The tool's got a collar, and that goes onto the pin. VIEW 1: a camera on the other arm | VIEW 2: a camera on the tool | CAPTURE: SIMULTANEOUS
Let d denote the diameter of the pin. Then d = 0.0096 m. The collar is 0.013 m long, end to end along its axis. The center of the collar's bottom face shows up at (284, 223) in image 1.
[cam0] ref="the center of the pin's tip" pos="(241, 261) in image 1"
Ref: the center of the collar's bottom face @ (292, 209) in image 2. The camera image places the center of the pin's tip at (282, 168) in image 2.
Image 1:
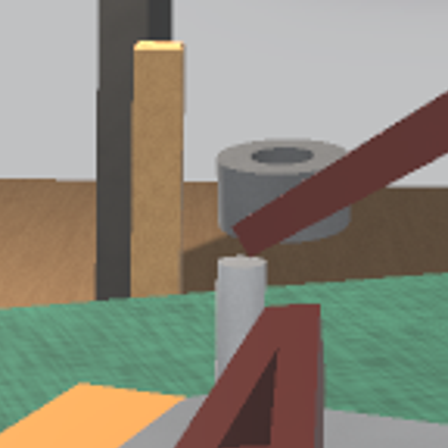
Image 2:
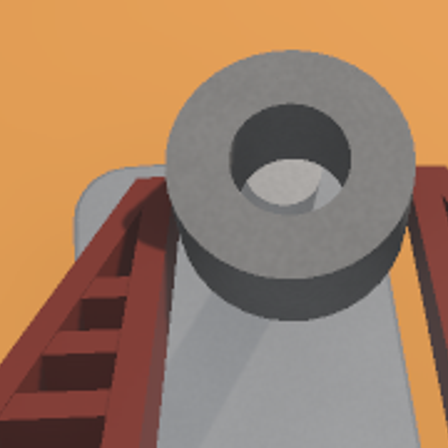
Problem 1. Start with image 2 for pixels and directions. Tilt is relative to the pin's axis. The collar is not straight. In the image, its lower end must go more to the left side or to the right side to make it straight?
left

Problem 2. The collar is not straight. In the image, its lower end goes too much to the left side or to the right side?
right

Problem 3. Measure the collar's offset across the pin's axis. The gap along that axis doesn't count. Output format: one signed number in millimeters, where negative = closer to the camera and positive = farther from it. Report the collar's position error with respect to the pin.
-8.8

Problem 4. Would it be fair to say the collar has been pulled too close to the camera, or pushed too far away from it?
pulled
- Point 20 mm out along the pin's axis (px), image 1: (243, 161)
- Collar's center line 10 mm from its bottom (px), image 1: (283, 173)
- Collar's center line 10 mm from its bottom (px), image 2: (290, 172)
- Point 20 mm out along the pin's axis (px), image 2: (297, 90)
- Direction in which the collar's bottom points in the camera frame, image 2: [0.03, 0.53, 0.85]
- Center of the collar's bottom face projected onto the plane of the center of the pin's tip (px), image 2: (286, 238)
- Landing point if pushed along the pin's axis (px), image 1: (283, 267)
